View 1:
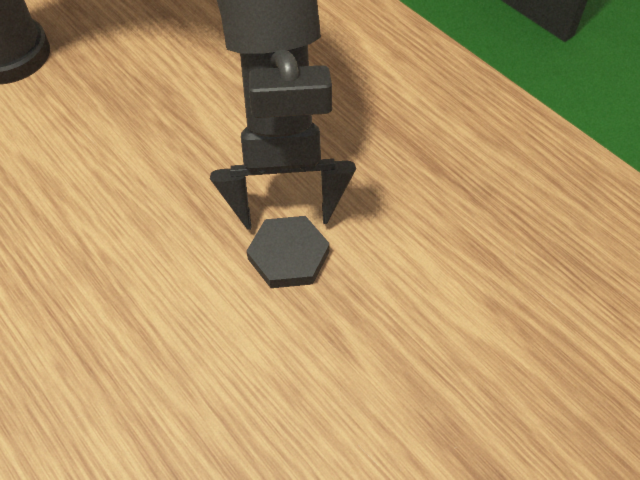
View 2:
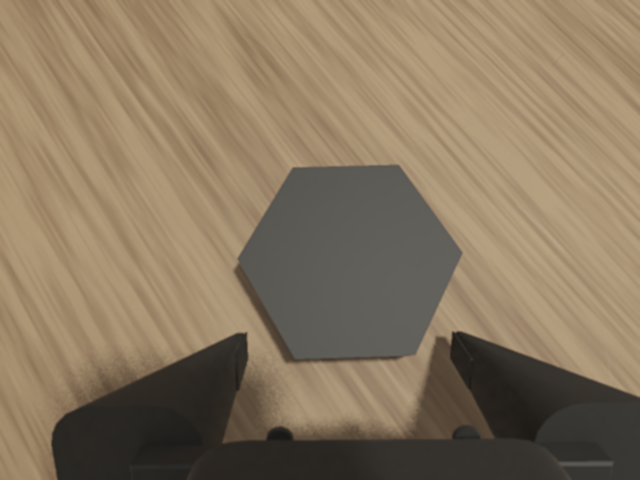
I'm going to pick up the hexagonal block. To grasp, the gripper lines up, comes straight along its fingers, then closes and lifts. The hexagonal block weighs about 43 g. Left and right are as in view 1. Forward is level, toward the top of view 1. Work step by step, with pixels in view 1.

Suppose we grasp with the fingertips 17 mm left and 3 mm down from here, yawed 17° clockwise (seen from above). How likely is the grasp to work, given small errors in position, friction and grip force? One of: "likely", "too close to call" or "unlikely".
Open fingertips: (233, 220) and (302, 233)
Their height above the table: 4 mm
Way in: a finger hits the hexagonal block at (305, 217).
Answer: unlikely
